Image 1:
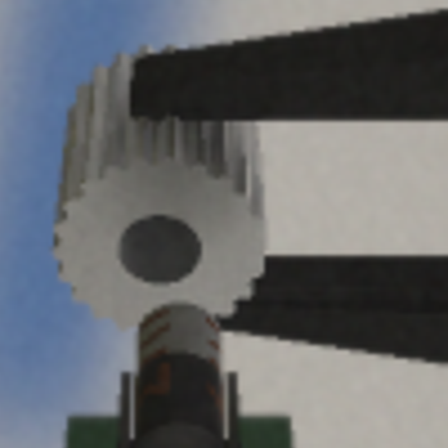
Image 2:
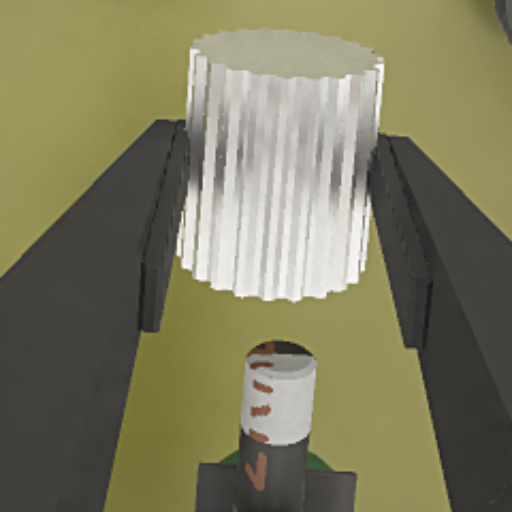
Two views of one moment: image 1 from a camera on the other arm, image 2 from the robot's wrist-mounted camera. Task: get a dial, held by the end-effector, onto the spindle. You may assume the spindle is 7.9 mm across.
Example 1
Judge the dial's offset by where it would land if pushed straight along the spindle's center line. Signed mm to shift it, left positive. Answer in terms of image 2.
-2.2 mm

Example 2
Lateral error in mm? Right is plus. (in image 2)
-2.2 mm

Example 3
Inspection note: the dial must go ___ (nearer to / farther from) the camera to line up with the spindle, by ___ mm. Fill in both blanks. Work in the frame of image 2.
Nearer to, 1.8 mm

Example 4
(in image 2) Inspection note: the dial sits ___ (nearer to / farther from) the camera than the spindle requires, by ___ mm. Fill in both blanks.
Farther from, 1.8 mm

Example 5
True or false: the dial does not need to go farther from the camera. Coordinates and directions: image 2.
True
